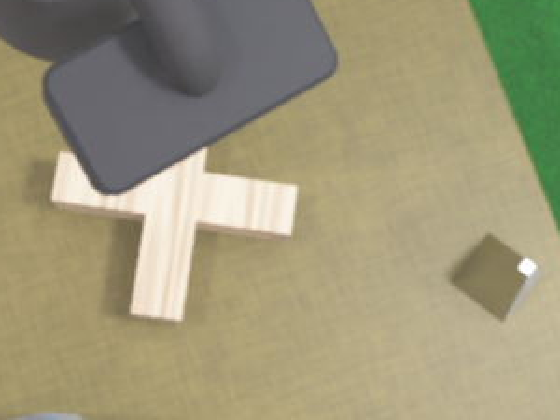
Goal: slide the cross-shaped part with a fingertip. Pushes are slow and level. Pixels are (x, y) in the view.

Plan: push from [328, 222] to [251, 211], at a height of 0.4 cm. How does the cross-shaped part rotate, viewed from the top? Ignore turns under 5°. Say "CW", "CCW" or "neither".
neither
